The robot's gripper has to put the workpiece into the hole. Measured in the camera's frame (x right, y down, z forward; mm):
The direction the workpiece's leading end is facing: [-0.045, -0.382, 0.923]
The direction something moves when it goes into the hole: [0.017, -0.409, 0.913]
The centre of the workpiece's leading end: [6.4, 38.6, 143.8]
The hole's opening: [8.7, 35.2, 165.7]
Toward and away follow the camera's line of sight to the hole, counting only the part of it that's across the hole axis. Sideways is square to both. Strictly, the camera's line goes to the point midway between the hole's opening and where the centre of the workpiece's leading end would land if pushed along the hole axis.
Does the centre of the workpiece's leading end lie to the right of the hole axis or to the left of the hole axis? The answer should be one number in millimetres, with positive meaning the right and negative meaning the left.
-1.6
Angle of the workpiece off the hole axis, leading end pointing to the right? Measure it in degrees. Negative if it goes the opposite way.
-4
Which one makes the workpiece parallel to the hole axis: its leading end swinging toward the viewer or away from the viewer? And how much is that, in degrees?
Toward, 1 deg
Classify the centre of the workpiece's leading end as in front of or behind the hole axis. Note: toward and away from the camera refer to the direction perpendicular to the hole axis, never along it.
In front
